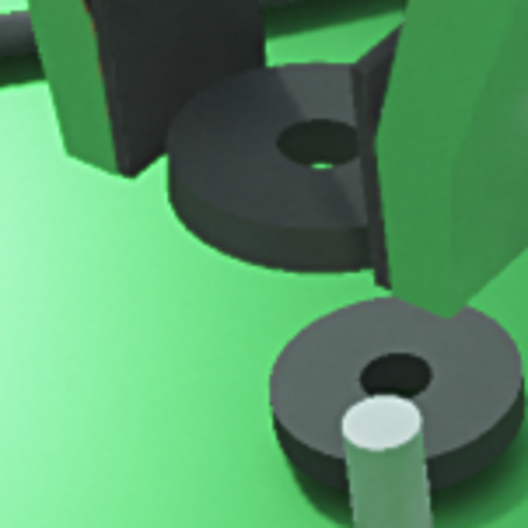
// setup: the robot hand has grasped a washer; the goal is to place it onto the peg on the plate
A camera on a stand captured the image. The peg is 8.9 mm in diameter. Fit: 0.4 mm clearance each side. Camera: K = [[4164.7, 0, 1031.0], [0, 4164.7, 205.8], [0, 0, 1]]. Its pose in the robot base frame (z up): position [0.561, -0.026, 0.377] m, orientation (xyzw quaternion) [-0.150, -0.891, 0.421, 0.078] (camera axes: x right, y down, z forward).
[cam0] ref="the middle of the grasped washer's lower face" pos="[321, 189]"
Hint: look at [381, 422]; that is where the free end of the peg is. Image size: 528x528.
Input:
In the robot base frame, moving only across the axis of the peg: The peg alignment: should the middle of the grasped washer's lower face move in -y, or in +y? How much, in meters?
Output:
0.010 m +y
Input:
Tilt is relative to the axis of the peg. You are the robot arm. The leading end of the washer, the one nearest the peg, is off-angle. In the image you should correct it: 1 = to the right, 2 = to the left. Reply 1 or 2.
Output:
1
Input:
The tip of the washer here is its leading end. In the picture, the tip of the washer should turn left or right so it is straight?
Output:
right
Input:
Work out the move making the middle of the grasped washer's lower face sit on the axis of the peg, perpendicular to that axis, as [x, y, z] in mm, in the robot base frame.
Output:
[-2.3, 9.6, 0.0]
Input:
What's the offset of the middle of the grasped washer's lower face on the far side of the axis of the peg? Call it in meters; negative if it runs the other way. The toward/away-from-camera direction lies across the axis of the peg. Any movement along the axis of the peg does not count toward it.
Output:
0.009
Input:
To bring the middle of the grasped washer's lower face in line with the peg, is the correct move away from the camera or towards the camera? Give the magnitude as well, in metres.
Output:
0.009 m towards
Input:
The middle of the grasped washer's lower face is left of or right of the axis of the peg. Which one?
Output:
Left
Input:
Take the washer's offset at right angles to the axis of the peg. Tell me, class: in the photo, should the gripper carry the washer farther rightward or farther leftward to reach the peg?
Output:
It should carry it farther rightward.
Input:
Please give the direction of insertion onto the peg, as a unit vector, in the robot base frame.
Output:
[0.00, 0.00, -1.00]
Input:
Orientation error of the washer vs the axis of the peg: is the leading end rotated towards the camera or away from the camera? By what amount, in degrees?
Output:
4 degrees towards
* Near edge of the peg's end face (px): [384, 448]
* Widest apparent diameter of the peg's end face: 79 px
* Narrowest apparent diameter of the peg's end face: 52 px
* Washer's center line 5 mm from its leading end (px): [321, 151]
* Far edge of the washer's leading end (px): [310, 107]
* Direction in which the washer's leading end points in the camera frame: [-0.10, 0.83, 0.55]
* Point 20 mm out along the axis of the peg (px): [365, 289]
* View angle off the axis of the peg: 48 degrees
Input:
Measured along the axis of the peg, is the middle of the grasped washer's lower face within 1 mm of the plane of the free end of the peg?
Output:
No
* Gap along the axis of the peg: 0.028 m
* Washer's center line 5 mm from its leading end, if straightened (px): [316, 154]
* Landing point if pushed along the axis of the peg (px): [343, 374]
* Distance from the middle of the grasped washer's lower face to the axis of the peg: 0.010 m
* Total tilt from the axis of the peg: 7 degrees
